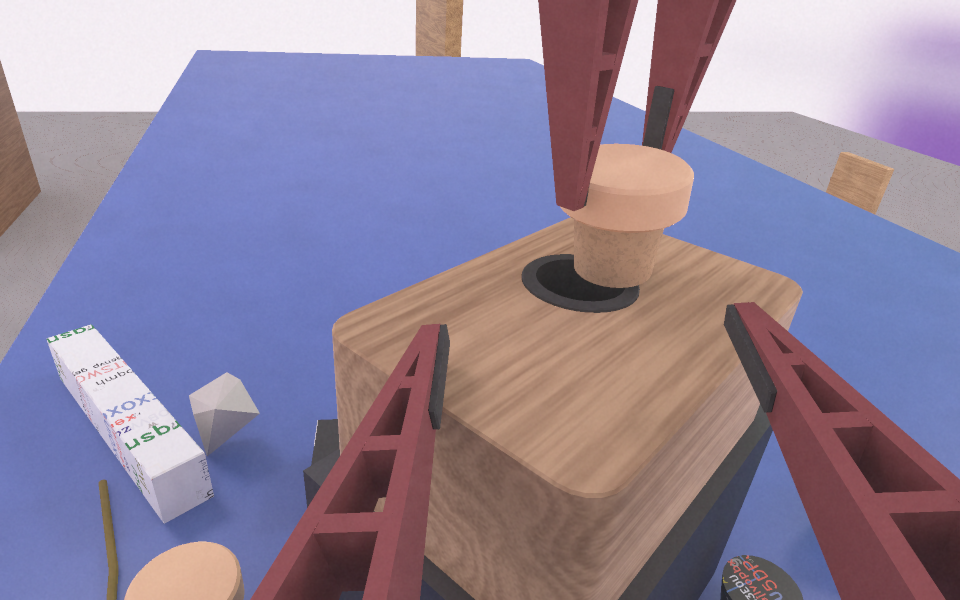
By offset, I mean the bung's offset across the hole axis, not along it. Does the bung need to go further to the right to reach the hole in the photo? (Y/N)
N
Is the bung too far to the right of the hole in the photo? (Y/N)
Y
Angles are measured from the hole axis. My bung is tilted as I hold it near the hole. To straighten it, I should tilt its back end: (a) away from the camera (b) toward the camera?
a
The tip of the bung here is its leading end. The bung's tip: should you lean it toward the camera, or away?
toward
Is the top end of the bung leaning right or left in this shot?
Left.
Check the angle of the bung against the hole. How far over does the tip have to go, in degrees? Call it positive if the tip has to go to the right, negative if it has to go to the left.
-3°
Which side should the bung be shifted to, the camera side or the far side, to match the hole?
The camera side, 8.1 mm.
